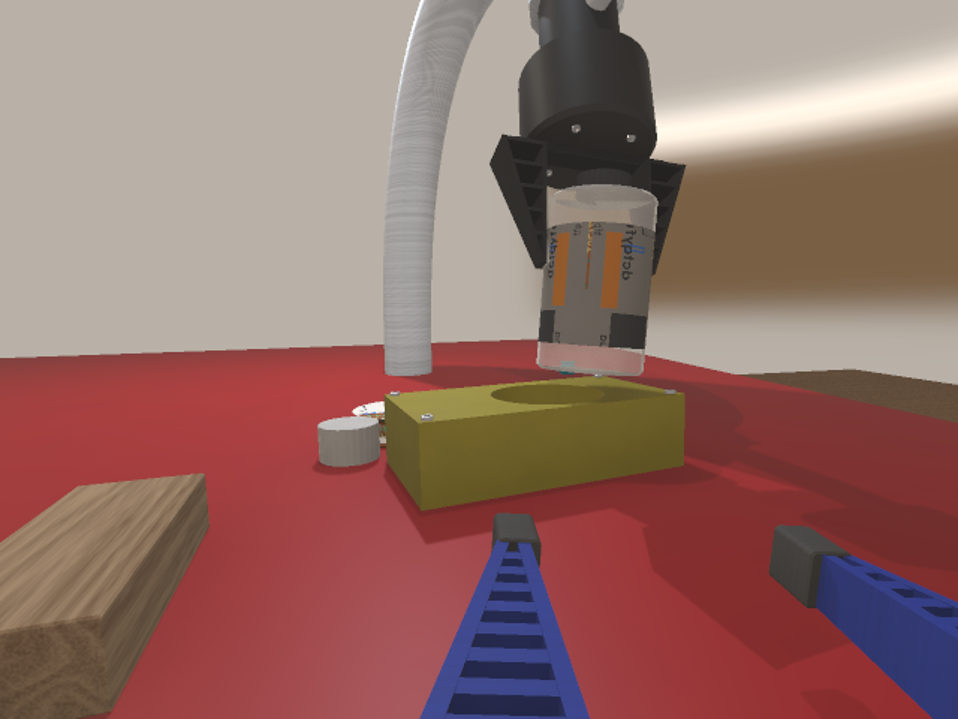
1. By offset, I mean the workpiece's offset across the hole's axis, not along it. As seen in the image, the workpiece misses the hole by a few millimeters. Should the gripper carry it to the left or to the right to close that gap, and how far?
To the left, 23.4 mm

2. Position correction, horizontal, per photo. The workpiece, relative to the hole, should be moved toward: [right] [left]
Left

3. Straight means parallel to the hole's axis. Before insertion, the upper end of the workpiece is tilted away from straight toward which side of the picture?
Right

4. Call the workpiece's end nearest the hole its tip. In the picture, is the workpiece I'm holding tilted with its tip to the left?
Yes

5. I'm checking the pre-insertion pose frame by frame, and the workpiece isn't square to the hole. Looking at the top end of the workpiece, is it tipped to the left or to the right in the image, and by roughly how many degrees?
To the right, about 5°

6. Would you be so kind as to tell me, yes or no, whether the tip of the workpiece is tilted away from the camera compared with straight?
No

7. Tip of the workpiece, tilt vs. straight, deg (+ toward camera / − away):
4°
